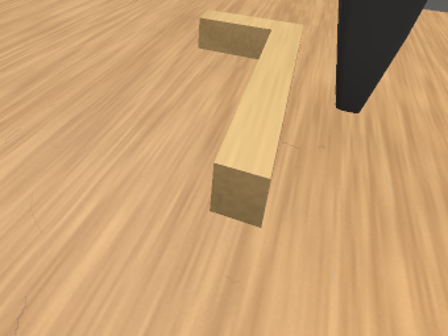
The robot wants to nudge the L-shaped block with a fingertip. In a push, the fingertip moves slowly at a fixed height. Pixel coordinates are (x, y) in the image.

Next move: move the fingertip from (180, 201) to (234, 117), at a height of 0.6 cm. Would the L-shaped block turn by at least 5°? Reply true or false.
false
